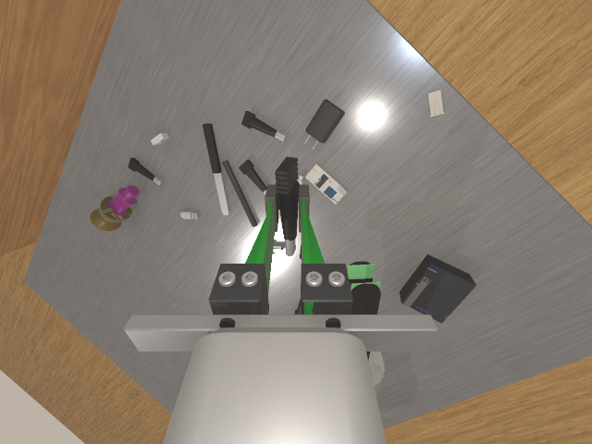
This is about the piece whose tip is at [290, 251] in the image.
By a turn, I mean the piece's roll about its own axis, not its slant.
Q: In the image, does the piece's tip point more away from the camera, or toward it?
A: Away
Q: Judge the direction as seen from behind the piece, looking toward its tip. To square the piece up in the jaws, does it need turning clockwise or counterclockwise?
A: Counterclockwise
